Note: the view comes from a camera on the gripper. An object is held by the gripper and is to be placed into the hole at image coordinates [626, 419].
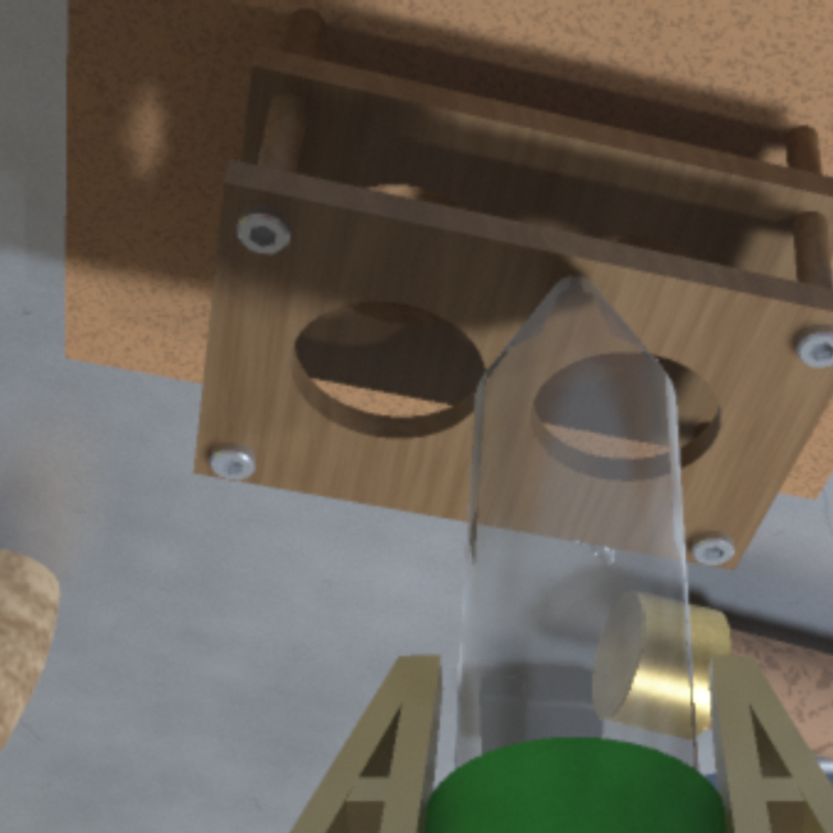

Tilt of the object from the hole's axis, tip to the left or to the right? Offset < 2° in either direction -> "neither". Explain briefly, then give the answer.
Tip at (575, 294)
50 mm back along its center line: (575, 584)
If it were straight, that would be at (564, 608)
The difference has a component of 11.0 px to the right
At about 9.11 px/mm, that's 11.0 / 9.11 = 1.2 mm
Its tail end leans asin(1.2 / 50) = 1° that way, so its tip points to the left
So: neither
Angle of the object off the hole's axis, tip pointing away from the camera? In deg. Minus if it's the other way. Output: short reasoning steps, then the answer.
If it were straight, the object would be seen about 43° from end-on
It's seen about 38° from end-on
Its tail end leans 43 - 38 = 5° nearer to the camera, so its tip points further from the camera
So: 5
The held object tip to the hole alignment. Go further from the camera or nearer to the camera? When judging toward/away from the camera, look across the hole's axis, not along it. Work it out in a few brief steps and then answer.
Tip at (575, 294), hole at (626, 419)
Gap along the axis ≈ 0.4 mm
Pushed straight in, it lands at (575, 292)
Its miss has a component of 125.9 px nearer to the camera
Scale that way ≈ 5.21 px/mm
Offset = 125.9 / 5.21 = 24.2 mm
So: Further
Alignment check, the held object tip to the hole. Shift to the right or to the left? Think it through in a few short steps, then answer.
Tip at (575, 294), hole at (626, 419)
Gap along the axis ≈ 0.4 mm
Pushed straight in, it lands at (575, 292)
Its miss has a component of 52.8 px to the left
Scale that way ≈ 7.38 px/mm
Offset = 52.8 / 7.38 = 7.2 mm
So: Right
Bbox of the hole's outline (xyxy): [531, 352, 721, 480]
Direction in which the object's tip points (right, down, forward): [0.00, -0.74, 0.67]
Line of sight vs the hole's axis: 48°
